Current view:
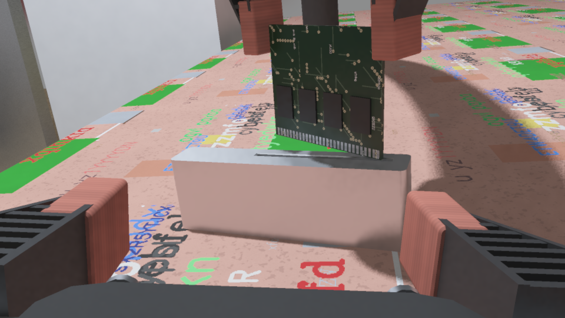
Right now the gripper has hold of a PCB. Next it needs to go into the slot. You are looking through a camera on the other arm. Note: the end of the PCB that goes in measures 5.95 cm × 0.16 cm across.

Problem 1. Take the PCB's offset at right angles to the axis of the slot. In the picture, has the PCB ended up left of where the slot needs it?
No
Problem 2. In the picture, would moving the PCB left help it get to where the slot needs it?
Yes
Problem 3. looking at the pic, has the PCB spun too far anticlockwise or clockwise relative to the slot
clockwise
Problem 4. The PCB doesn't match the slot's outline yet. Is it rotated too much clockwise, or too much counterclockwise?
It's rotated too much clockwise.
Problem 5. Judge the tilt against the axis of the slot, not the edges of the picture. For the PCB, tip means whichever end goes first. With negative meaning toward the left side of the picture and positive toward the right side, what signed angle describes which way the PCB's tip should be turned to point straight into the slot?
+2°
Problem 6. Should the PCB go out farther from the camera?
No
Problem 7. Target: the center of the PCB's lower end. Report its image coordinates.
(324, 145)
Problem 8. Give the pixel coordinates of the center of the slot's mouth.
(320, 156)
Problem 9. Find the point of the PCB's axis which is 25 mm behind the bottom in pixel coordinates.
(323, 89)
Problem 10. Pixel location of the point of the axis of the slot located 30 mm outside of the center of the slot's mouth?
(315, 87)
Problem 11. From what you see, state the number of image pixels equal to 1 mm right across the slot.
2.3
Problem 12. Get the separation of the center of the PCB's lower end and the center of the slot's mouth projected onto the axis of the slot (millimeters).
2.7
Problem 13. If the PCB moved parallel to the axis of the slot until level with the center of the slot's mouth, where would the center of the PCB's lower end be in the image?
(325, 151)
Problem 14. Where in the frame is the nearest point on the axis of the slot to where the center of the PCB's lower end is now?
(320, 150)
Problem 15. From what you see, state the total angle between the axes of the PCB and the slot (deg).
2
